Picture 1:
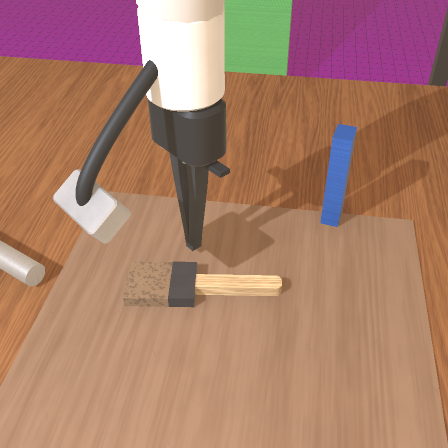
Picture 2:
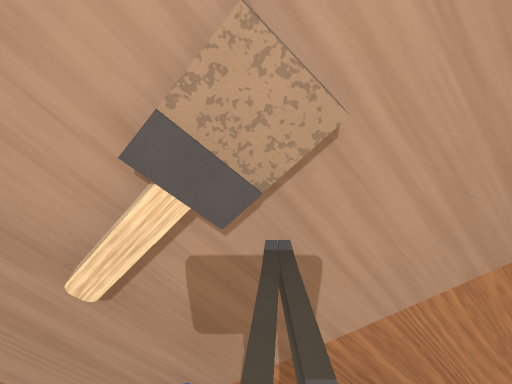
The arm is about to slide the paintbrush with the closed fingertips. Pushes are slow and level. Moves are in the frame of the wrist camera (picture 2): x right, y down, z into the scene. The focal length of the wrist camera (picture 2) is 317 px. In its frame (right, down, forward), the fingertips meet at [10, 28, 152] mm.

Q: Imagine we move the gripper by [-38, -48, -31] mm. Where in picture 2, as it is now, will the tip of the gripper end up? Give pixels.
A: [184, 139]

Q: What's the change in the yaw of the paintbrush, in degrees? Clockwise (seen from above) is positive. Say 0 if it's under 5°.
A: -28

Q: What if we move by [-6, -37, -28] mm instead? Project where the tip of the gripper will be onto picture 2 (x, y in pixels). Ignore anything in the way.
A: [266, 169]
